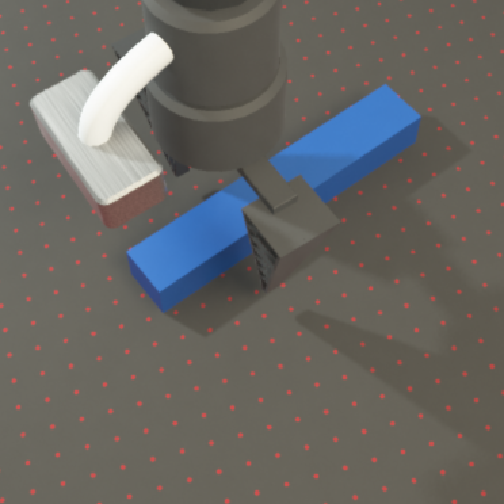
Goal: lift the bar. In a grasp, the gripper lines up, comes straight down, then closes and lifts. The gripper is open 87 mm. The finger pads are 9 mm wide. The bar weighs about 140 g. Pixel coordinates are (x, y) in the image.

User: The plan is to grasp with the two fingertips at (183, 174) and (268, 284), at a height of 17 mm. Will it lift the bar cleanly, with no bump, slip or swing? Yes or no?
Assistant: Yes
